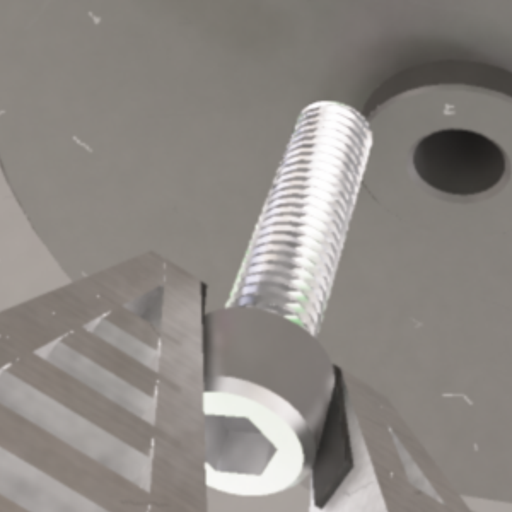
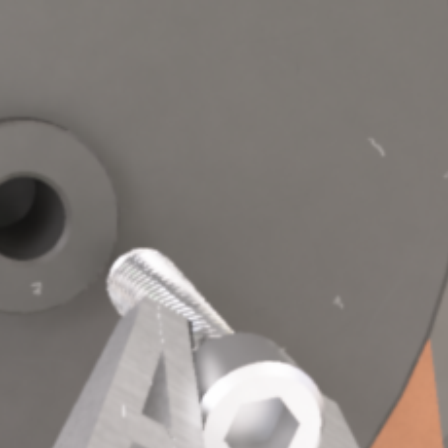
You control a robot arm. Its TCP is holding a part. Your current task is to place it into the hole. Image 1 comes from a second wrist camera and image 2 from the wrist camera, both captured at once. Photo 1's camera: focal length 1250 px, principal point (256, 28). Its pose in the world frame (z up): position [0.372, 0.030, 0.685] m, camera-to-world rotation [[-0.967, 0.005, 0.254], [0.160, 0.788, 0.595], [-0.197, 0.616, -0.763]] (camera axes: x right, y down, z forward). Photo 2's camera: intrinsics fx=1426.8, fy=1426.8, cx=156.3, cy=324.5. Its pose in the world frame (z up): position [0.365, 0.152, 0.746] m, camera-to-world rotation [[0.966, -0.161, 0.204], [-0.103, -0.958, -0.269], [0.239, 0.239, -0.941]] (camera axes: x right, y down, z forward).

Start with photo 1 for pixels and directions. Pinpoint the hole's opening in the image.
(458, 166)
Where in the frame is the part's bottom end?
(333, 131)
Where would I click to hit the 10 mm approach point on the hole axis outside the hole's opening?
(450, 238)
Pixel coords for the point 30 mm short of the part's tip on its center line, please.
(263, 347)
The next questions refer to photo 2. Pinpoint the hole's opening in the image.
(24, 219)
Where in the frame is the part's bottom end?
(140, 281)
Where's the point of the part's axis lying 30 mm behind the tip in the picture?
(225, 386)
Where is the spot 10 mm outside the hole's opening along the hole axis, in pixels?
(38, 236)
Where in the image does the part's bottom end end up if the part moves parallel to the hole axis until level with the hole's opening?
(133, 274)
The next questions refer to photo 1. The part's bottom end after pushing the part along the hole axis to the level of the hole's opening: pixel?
(339, 107)
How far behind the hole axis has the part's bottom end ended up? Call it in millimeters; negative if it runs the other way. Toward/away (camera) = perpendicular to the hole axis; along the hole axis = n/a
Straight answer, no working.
-6
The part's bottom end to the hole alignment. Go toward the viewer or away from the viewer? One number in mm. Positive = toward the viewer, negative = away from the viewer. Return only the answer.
-6
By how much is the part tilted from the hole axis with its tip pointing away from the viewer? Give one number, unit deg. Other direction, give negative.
7
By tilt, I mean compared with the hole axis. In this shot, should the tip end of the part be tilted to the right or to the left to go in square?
It should be tilted to the left.
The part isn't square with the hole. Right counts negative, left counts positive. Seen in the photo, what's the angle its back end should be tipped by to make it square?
-3°
